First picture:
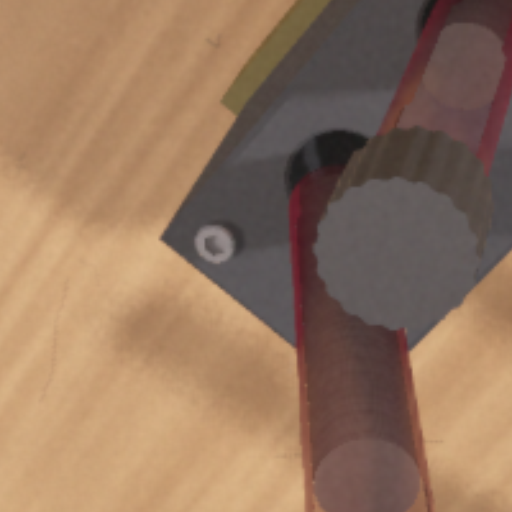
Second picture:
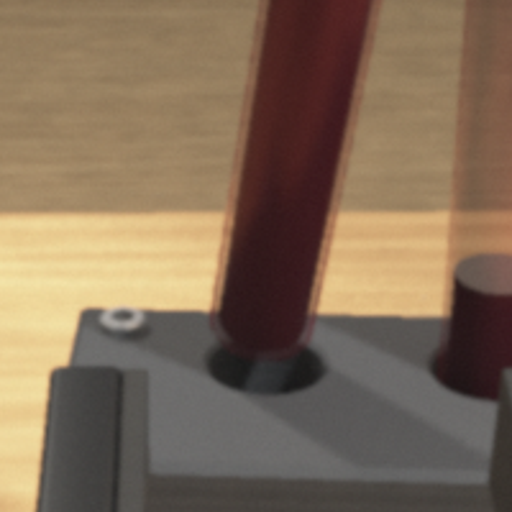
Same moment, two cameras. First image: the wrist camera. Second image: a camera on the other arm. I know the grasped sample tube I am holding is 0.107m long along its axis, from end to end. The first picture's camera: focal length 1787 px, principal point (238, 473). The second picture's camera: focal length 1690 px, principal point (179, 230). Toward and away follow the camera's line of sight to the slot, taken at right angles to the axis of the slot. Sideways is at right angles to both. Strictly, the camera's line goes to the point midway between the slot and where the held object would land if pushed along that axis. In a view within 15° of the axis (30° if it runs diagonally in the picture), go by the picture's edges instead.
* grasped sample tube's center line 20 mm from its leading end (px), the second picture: (287, 179)
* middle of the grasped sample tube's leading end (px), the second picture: (259, 330)
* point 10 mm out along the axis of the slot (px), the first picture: (325, 216)
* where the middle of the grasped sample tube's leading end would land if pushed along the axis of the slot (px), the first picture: (342, 191)
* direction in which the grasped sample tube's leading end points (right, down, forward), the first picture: [0.00, -0.54, 0.84]
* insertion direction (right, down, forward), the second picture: [0.00, 0.90, 0.44]
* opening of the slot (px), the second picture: (266, 361)
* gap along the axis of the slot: 4 mm
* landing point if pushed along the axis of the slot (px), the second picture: (259, 365)
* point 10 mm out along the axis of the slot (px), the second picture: (268, 280)
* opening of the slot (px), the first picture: (341, 183)
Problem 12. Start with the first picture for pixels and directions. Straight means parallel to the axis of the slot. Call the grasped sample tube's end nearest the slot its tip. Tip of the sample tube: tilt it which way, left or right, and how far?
12° to the right
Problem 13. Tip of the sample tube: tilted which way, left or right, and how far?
12° to the left
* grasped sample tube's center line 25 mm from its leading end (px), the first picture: (346, 305)
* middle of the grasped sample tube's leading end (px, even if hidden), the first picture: (335, 206)
